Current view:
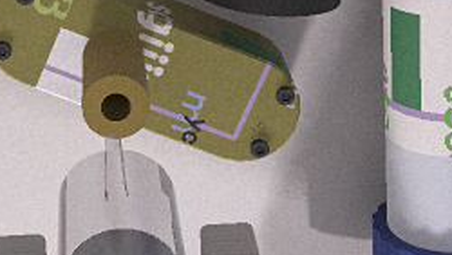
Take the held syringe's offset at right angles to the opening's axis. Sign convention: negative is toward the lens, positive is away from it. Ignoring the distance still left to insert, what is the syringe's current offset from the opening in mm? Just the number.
-4.4

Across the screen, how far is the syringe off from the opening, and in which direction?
0.9 mm to the left

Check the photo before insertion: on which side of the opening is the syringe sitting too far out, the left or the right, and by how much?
The left, 0.9 mm
